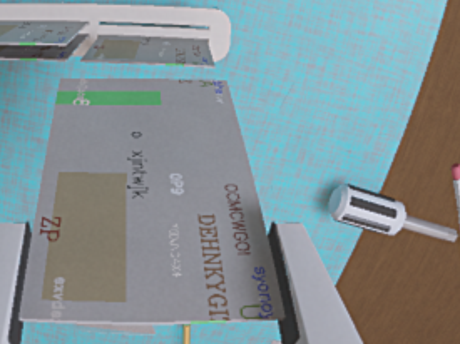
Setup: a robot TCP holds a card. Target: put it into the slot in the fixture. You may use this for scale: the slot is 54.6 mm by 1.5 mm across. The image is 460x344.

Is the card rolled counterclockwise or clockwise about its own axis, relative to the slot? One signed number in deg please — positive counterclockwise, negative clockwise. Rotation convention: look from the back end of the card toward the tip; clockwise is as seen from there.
0

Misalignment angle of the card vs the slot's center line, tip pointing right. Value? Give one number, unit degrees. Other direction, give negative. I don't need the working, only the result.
-5

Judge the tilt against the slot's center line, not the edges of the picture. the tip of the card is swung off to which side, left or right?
left

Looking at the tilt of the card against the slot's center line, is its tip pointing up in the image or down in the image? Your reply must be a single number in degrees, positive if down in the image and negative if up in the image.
-18

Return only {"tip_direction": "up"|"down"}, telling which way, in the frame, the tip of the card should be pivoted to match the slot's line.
{"tip_direction": "down"}

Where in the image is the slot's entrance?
(153,25)

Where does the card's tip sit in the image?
(143,79)

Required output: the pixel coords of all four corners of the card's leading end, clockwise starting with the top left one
(64,77), (222,79), (222,81), (64,80)

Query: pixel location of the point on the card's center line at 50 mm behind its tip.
(149,193)

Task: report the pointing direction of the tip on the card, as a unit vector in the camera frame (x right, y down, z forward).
[0.02, -0.64, 0.77]

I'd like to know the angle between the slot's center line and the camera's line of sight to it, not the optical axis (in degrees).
10 degrees

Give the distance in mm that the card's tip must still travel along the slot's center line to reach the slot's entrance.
Can't tell exactly when looking along the axis: about 72 to 98 mm. A side view would help.

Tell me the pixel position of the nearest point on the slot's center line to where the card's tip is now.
(141,72)

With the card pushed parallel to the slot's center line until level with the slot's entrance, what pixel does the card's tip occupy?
(155,29)
